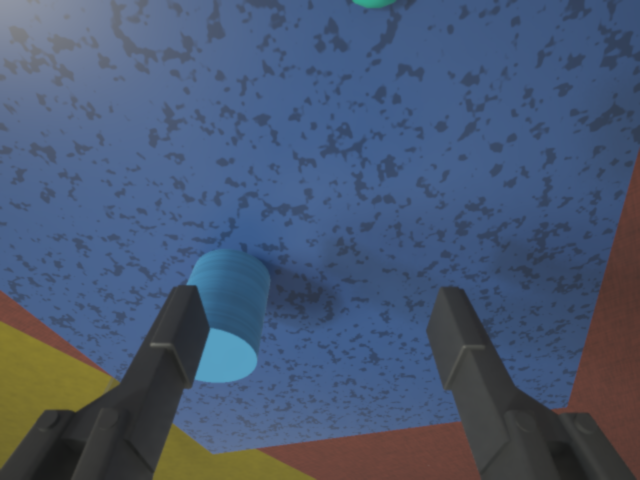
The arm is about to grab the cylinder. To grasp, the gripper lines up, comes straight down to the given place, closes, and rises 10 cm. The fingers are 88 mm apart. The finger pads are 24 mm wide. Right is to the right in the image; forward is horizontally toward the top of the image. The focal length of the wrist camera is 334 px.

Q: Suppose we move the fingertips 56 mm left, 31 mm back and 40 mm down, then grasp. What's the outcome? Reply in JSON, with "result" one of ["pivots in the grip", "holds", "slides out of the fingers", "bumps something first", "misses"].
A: {"result": "holds"}

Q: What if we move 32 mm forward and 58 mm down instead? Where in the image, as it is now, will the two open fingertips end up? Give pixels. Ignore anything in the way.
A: (224, 165) and (413, 167)

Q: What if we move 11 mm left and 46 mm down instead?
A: (207, 236) and (384, 237)

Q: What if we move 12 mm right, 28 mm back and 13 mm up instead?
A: (239, 379) and (455, 380)

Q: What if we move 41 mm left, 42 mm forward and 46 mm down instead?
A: (115, 156) and (325, 158)

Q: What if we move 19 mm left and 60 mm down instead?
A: (199, 220) and (365, 221)

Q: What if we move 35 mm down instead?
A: (224, 251) and (412, 252)

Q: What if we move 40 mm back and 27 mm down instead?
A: (234, 318) and (402, 319)

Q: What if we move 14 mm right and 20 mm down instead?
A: (249, 273) and (452, 274)
